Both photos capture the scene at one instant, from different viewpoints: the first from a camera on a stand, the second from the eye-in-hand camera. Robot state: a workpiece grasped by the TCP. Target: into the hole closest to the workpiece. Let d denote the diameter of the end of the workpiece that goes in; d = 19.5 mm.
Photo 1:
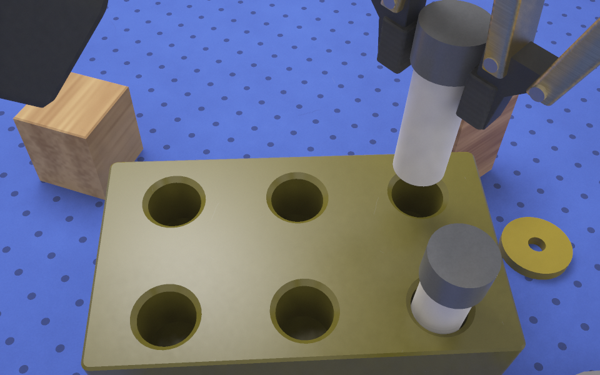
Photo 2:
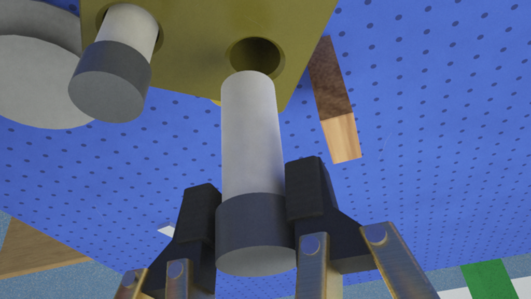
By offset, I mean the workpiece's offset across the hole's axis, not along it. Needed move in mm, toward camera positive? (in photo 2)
-5 mm
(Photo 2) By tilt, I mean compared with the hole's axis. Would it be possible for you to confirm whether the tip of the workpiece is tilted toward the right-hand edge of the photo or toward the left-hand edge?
It is tilted toward the left-hand edge.
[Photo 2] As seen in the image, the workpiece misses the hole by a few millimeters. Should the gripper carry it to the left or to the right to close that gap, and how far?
To the right, 2 mm
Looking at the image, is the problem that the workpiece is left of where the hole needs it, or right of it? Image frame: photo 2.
It's left of it.
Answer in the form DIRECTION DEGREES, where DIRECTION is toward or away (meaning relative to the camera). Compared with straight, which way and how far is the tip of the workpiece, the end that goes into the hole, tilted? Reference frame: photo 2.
toward 2
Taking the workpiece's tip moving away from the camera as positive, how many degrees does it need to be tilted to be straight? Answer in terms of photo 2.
2°
